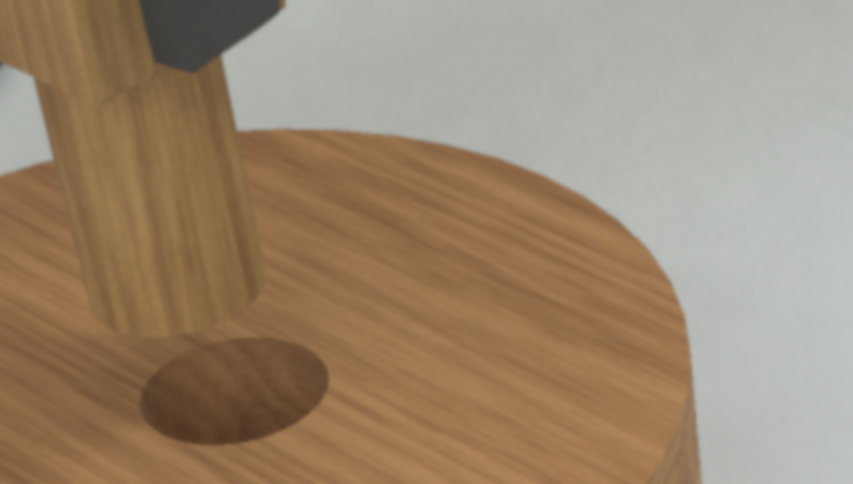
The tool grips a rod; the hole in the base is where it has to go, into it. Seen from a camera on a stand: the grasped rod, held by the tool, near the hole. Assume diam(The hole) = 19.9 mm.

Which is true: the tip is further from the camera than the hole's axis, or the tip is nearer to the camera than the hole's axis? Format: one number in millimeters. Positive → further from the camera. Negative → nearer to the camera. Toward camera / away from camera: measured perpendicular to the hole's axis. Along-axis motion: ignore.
5.4

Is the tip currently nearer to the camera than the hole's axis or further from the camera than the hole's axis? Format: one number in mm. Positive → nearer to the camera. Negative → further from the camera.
-5.4

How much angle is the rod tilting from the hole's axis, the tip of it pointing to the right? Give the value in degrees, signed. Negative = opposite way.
1

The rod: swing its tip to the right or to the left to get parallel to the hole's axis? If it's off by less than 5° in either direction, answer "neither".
neither

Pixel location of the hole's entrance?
[234, 390]

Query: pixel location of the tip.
[178, 287]

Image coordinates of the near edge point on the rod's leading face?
[186, 333]

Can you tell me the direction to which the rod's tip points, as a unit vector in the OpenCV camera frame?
[0.10, 0.80, 0.59]

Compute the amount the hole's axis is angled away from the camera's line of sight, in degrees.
57

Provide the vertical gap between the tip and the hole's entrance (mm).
10.2

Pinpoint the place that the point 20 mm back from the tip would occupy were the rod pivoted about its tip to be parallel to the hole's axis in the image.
[143, 118]

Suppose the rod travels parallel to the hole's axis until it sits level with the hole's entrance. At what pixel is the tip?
[194, 369]

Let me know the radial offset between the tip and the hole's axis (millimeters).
6.5
